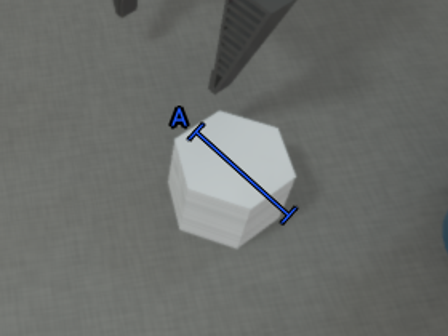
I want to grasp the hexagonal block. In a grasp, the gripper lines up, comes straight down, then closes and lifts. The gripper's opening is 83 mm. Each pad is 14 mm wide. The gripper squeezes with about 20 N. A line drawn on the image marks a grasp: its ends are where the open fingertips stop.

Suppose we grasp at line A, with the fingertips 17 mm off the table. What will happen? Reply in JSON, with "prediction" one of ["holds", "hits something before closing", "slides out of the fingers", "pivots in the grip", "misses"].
{"prediction": "holds"}
